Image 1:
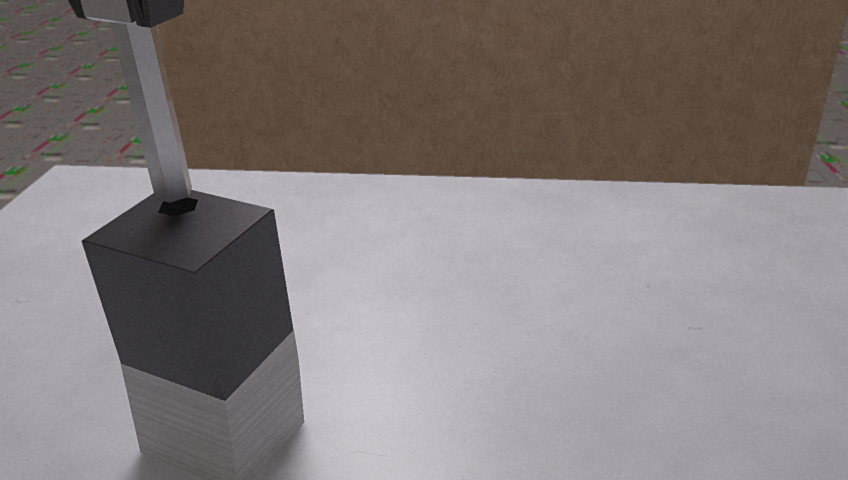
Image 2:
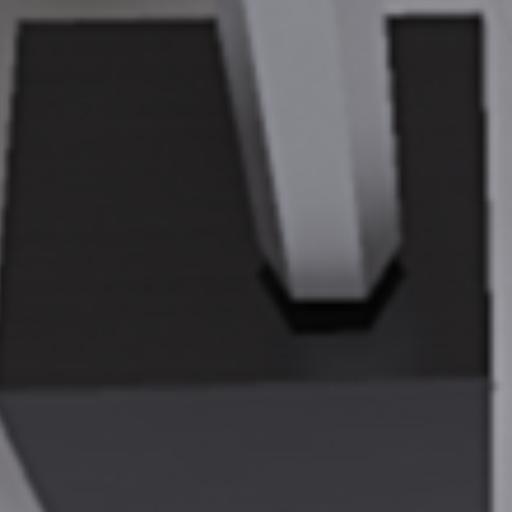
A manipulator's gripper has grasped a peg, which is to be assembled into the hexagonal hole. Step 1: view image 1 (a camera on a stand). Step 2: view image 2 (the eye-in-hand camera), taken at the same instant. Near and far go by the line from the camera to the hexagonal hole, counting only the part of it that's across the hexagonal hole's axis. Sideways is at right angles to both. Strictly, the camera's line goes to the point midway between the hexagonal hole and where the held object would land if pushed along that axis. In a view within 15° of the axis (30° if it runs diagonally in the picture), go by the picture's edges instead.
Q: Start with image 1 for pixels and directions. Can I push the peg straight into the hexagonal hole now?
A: Yes. It's lined up and straight, so slide it straight in.
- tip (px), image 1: (174,194)
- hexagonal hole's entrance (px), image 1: (178,206)
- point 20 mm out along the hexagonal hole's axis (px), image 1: (166,154)
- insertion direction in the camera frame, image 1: [0.04, 0.84, 0.54]
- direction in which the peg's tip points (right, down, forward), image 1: [0.04, 0.84, 0.54]
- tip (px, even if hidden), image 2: (330,246)
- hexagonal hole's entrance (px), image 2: (331,274)
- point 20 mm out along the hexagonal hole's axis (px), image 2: (318,172)
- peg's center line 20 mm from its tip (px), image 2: (316,140)
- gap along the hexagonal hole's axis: 4.8 mm
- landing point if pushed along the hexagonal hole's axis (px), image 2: (333,270)
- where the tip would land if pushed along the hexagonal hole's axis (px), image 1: (177,206)

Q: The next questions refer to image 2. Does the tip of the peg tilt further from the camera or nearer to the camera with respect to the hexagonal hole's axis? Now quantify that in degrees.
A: 0 deg
